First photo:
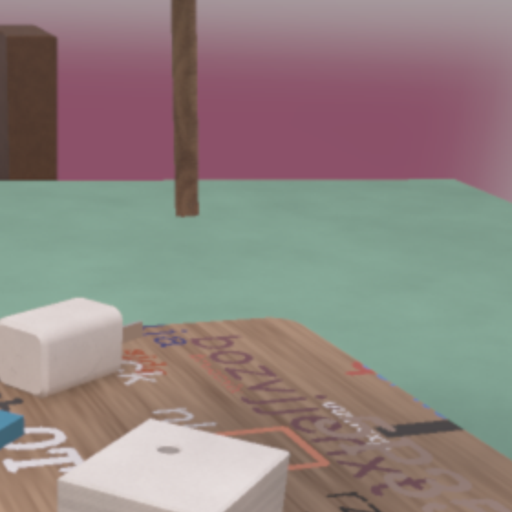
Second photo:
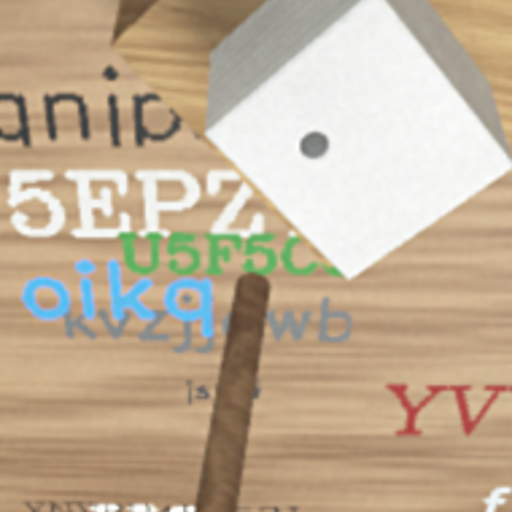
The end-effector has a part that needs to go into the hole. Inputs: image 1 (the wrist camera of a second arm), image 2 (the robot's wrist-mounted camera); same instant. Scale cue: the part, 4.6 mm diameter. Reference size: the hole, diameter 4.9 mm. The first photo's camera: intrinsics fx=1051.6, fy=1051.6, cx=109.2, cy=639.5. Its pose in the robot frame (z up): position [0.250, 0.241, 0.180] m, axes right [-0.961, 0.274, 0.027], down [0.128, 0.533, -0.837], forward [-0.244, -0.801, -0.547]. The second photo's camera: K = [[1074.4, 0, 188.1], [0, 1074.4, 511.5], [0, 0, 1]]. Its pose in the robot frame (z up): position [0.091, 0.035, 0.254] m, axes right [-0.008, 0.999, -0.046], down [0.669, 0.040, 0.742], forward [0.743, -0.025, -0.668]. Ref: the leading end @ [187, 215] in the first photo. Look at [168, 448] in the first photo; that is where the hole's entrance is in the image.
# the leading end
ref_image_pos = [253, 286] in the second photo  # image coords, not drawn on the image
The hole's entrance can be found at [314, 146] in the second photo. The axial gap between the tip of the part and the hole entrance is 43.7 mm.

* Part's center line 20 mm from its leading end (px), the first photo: [185, 99]
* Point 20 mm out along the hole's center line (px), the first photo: [174, 353]
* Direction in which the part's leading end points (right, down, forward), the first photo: [0.05, 0.88, 0.48]
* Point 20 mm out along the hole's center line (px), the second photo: [318, 216]
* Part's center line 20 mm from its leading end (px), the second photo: [235, 394]
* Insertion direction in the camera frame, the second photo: [0.05, -0.74, 0.67]
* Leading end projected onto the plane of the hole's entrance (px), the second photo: [254, 119]
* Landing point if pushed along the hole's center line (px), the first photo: [173, 429]

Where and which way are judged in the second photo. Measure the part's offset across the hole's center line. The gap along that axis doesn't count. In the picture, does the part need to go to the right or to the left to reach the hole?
It needs to go to the right.

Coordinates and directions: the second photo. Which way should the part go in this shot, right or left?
It should go right.

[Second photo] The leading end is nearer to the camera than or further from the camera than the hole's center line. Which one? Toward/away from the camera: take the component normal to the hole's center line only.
Nearer

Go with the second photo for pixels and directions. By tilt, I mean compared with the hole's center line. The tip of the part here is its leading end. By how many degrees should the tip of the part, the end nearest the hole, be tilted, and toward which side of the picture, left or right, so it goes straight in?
6° to the left

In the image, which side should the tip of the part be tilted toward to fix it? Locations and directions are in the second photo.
Left

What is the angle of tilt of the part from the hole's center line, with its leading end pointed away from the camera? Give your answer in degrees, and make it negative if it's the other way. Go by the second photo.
-3

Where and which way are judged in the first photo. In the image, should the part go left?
Yes

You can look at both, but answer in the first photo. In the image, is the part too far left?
No
